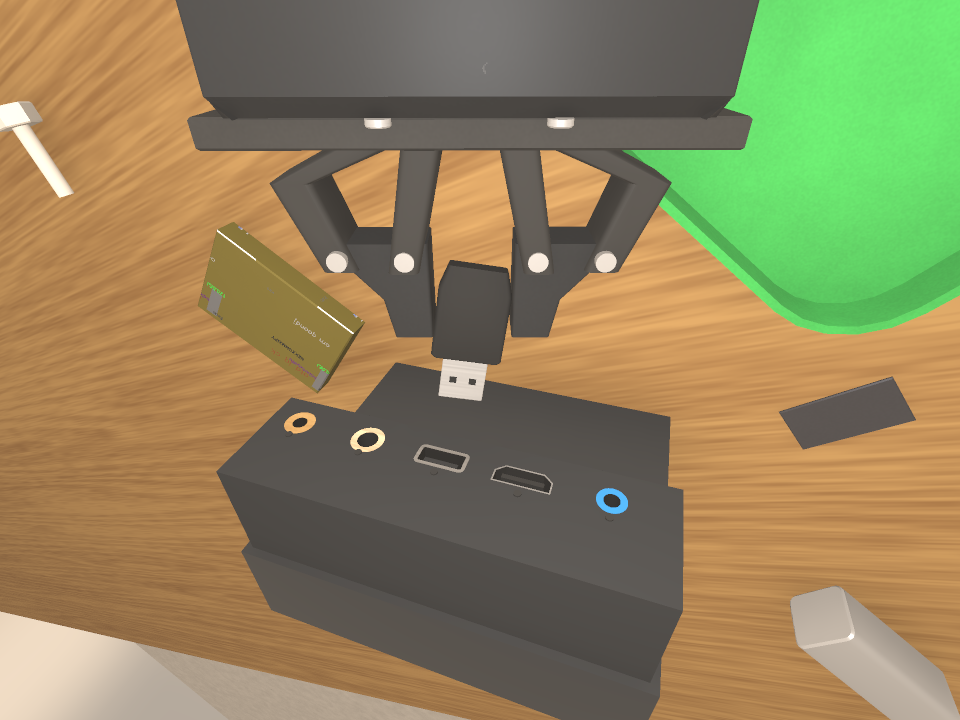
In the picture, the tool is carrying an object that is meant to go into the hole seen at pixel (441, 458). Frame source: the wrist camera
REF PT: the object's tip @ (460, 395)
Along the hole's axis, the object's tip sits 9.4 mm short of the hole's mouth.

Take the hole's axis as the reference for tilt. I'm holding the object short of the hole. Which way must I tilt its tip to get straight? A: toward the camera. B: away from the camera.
B

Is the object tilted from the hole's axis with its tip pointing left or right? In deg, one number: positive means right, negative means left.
-10

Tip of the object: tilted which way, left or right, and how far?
10° to the left

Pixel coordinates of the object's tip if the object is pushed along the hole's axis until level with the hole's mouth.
(461, 420)

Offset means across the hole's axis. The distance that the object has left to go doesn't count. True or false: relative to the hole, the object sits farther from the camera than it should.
True

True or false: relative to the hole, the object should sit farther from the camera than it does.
False

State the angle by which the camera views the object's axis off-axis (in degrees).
61°

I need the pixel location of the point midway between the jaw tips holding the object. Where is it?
(472, 325)

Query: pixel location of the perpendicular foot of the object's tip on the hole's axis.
(439, 432)

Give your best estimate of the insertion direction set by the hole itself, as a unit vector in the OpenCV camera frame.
[0.01, 0.81, 0.59]

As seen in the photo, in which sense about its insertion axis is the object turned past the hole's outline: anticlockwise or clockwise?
anticlockwise

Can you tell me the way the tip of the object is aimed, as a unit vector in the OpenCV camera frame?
[-0.14, 0.89, 0.43]

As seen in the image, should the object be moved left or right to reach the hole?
Left

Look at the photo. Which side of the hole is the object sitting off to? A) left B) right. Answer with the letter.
B

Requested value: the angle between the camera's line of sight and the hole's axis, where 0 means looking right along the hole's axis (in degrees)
43°

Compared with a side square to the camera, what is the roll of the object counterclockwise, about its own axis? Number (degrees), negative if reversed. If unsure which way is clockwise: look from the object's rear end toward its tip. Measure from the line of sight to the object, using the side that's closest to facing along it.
+3

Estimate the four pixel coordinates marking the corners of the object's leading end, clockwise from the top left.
(439, 388), (481, 393), (481, 401), (438, 396)

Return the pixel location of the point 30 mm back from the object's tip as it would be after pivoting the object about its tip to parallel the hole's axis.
(455, 299)

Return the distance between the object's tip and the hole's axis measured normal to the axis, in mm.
15.6 mm
